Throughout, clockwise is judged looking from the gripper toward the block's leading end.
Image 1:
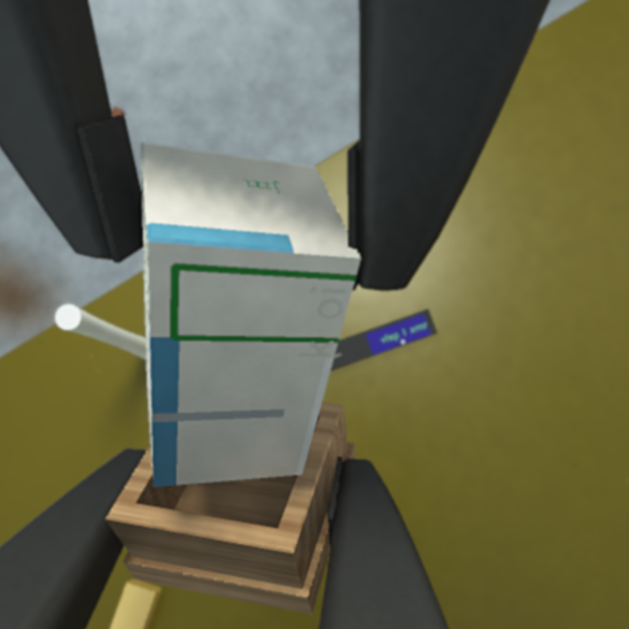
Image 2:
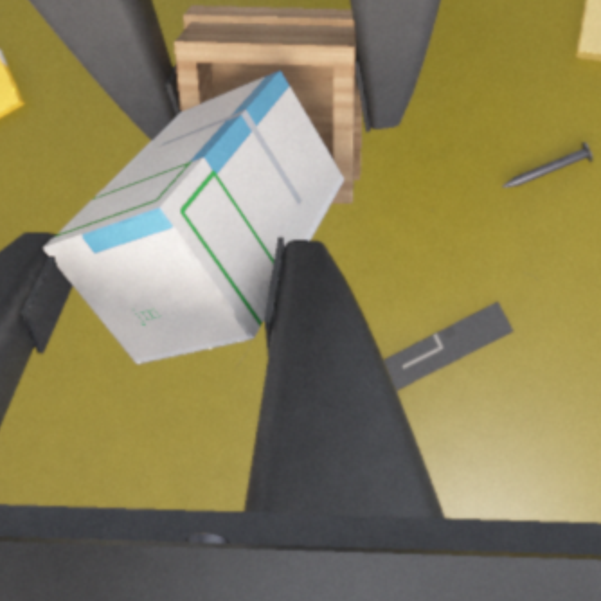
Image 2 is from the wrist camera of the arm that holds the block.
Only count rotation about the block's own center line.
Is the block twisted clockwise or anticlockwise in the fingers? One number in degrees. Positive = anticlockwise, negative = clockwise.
30

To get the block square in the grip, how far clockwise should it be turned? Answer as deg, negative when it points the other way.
30
